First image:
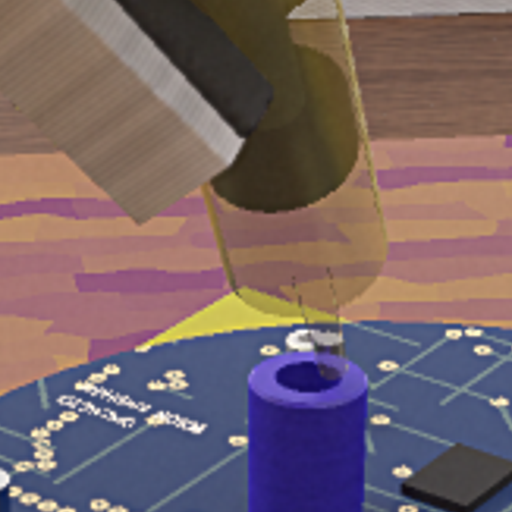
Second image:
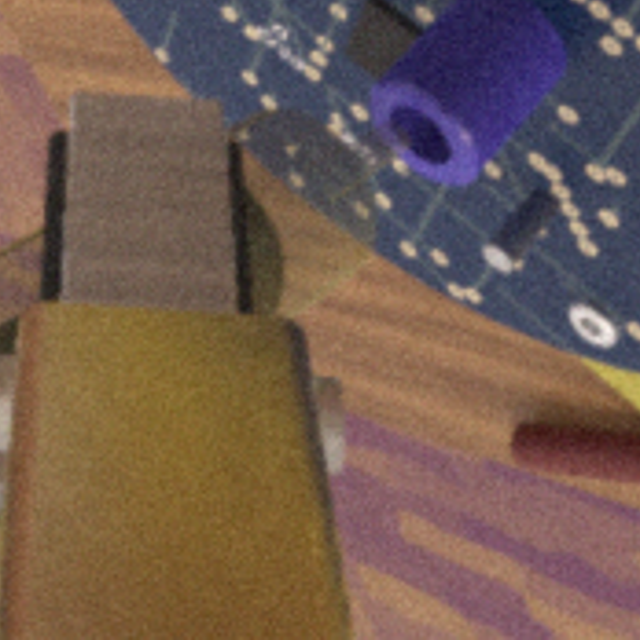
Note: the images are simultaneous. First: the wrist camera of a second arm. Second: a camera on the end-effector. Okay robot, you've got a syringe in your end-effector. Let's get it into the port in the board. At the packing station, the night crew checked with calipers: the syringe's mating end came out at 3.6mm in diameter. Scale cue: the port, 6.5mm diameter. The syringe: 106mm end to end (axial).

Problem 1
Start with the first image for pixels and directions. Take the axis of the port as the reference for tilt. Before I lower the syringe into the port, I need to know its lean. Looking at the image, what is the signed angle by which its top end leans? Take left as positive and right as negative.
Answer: 10°

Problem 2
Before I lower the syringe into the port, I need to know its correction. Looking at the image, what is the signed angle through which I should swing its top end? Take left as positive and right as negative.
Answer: -10°

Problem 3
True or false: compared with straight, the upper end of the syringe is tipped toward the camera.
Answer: True

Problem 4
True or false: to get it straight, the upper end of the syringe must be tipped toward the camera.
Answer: False

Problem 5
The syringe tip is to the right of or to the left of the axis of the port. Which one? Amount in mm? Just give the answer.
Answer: Right, 2.4 mm
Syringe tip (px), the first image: x=333, y=368
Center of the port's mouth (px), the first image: x=308, y=376
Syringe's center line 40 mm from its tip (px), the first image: x=261, y=70
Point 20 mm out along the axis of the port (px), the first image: x=312, y=181
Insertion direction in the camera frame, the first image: [-0.01, 0.82, 0.57]
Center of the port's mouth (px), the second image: x=420, y=135
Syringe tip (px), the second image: x=395, y=137
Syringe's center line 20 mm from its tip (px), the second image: x=278, y=208
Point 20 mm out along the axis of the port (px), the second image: x=285, y=286
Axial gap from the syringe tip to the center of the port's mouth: 0.7 mm
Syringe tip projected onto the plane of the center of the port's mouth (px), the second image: x=400, y=132
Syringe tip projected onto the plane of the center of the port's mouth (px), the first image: x=333, y=375
